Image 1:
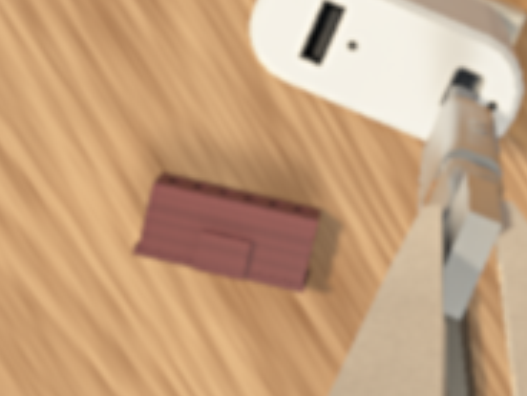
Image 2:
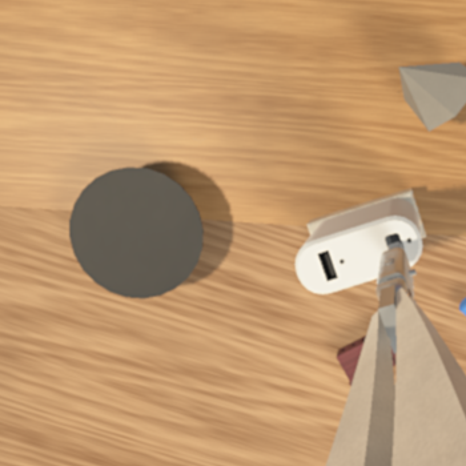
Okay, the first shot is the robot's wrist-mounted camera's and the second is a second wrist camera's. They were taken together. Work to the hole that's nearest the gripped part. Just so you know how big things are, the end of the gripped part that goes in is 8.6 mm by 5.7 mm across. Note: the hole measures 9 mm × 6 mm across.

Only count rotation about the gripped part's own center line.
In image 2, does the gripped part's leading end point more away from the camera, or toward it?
Away
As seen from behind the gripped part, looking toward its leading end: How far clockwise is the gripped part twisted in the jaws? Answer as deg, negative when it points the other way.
26.9
